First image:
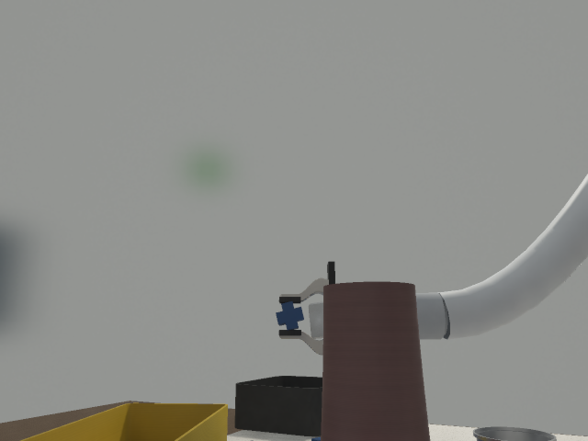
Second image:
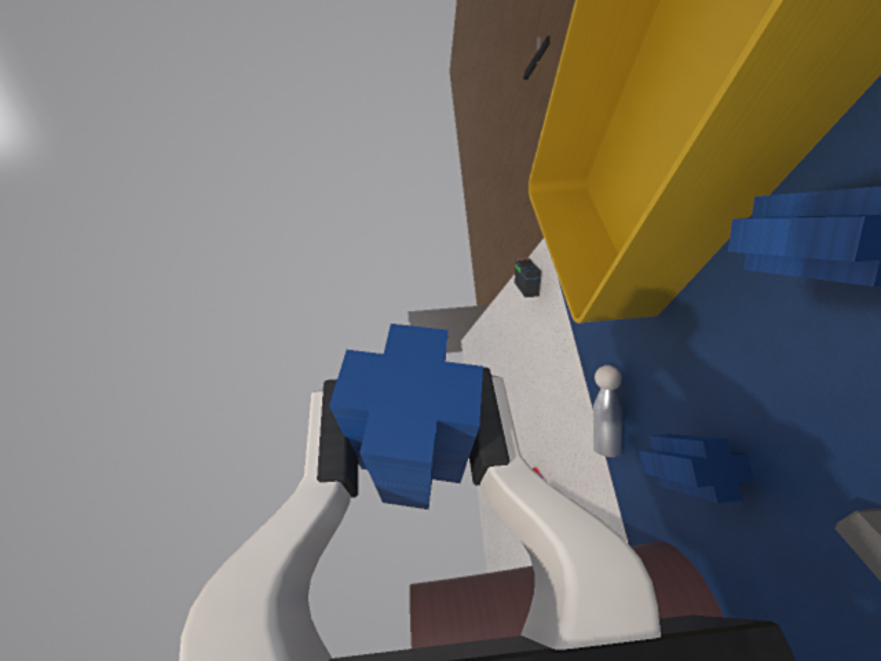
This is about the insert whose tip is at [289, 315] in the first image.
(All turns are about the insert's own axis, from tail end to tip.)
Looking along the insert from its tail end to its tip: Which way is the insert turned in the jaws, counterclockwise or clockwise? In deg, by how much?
clockwise, 13.2°
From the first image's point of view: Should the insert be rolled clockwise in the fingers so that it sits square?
yes
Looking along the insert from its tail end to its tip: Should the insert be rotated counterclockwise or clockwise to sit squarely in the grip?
counterclockwise
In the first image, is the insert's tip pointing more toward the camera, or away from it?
toward
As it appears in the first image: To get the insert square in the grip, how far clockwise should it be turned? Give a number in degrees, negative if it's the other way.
13.2
